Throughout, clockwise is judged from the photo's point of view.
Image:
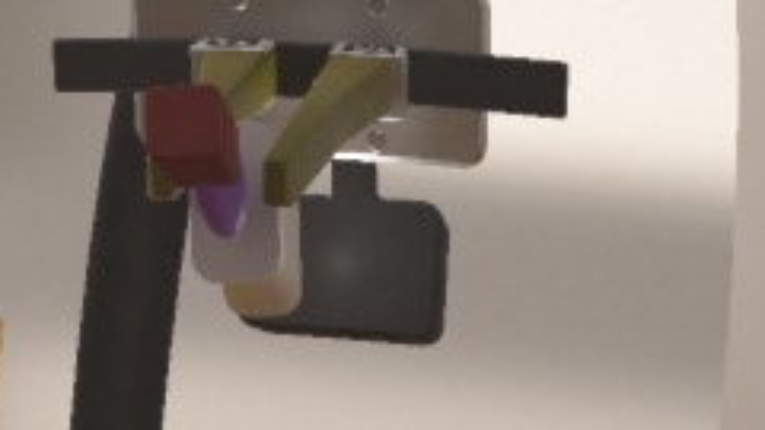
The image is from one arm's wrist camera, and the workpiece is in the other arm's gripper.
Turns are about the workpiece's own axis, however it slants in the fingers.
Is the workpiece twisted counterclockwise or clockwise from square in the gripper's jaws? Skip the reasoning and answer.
counterclockwise
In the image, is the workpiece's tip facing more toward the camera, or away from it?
toward
